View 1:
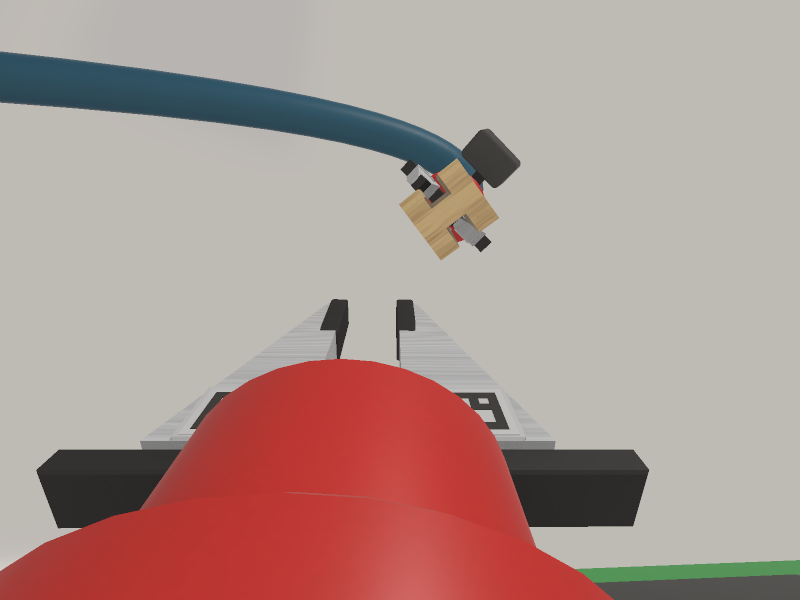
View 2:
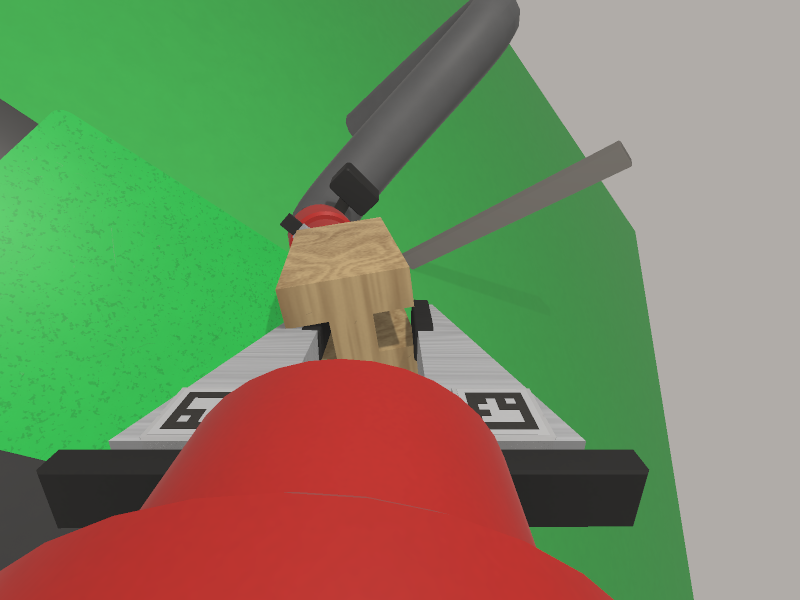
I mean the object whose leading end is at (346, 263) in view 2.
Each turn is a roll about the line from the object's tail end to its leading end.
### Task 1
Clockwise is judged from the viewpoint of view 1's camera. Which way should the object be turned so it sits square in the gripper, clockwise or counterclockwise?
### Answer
Counterclockwise
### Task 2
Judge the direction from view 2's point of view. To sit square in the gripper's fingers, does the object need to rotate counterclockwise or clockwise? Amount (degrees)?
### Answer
Clockwise, 8 degrees
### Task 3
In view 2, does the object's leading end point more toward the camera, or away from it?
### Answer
Away
